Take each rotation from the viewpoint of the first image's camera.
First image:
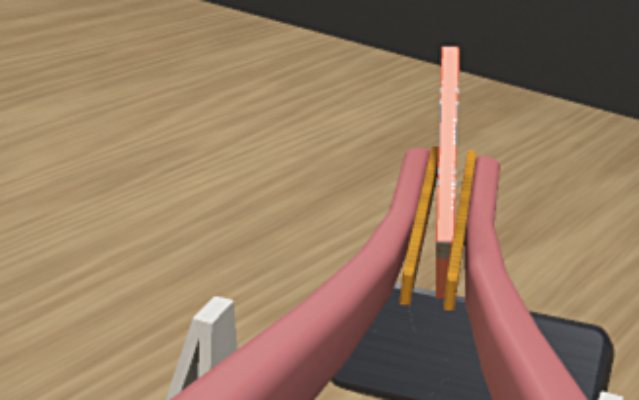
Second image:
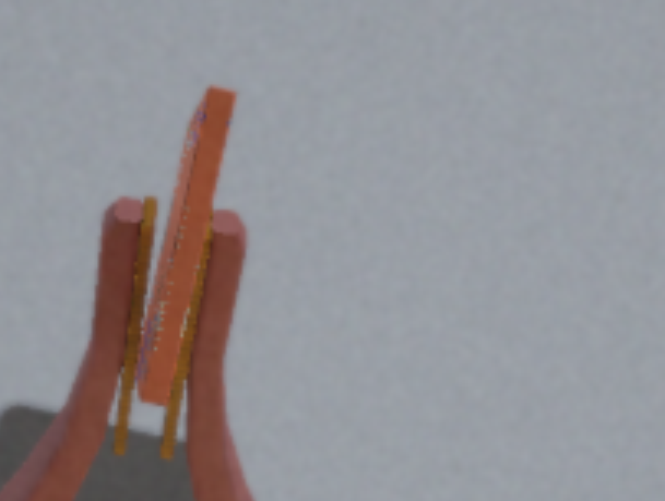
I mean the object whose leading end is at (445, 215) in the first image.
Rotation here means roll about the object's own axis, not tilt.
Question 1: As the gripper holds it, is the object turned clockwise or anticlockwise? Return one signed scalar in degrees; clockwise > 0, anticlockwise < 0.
-6
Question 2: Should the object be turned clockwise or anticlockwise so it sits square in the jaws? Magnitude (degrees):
clockwise, 6°
